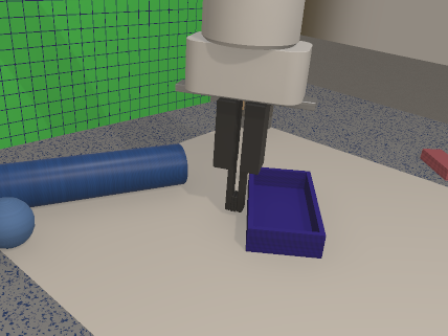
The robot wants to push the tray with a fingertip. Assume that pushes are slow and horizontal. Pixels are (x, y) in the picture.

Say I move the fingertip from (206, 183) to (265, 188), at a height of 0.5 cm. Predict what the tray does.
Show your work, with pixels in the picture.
In the picture, it goes mostly right.
The center of mass is at (281, 210).
The push's line passes above the center of mass.
Pushing right, above the center of mass, turns it clockwise.
Answer: It slides, and turns clockwise by about 20° (seen from above).
